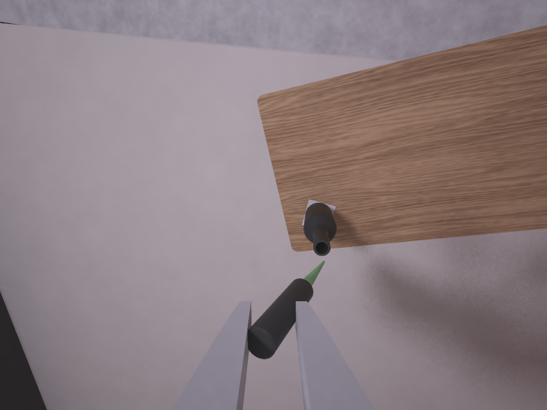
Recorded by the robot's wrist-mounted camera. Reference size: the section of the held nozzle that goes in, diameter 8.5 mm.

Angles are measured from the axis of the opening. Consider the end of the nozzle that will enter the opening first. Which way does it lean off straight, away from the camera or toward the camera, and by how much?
Away from the camera, 2°
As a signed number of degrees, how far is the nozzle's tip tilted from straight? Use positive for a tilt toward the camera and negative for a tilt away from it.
-2°
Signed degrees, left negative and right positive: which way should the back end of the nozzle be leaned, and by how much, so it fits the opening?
+16°
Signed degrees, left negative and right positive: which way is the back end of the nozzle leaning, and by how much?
-16°
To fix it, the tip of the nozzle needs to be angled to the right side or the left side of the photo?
It needs to be angled to the left side.
